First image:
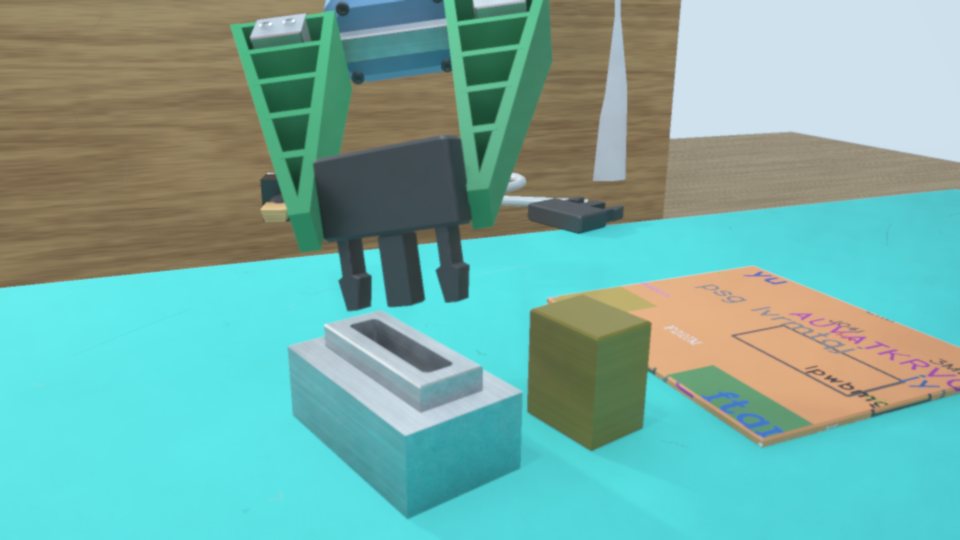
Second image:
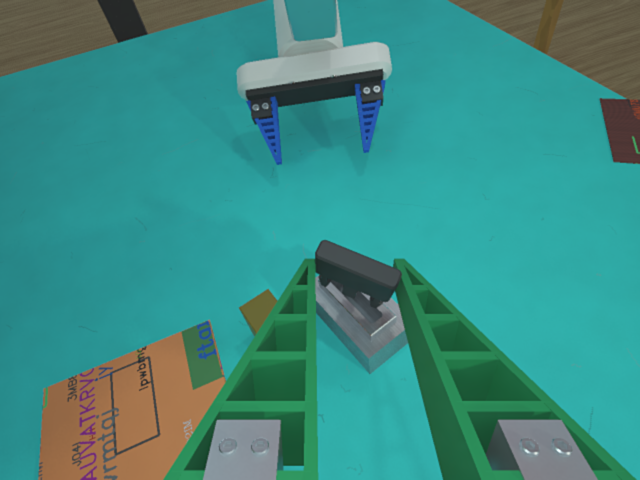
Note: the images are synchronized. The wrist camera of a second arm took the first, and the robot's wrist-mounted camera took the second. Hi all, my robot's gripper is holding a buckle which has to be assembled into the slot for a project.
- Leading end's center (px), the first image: (406, 304)
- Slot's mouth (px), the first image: (398, 343)
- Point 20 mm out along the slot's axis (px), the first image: (396, 268)
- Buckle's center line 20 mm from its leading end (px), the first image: (395, 226)
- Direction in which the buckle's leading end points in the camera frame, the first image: [0.13, 0.99, 0.06]
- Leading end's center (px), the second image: (350, 290)
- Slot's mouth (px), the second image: (355, 297)
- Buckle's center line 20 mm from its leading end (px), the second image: (353, 278)
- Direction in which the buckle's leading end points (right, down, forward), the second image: [0.00, 0.43, 0.90]
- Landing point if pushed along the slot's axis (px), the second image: (351, 300)
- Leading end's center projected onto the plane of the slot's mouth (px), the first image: (407, 340)
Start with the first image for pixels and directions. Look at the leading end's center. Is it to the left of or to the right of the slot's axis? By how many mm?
Right, 2.3 mm
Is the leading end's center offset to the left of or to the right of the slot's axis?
Right
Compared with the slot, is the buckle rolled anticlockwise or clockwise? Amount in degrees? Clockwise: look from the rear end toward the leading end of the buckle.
Anticlockwise, 28°
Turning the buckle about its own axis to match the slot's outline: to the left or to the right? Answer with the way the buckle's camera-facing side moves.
Left
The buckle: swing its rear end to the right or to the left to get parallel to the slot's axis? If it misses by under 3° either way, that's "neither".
Right
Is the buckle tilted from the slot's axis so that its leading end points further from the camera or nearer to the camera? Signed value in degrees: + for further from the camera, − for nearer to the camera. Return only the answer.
-15
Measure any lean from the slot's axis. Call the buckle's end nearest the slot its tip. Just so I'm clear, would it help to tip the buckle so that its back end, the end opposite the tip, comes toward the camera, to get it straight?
Yes
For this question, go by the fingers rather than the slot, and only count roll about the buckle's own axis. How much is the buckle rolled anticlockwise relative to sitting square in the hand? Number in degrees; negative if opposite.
-24
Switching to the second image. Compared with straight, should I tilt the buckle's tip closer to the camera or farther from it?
Closer to the camera.
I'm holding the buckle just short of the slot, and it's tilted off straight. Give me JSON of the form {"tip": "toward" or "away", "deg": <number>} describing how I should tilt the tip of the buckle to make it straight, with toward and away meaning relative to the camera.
{"tip": "toward", "deg": 15}
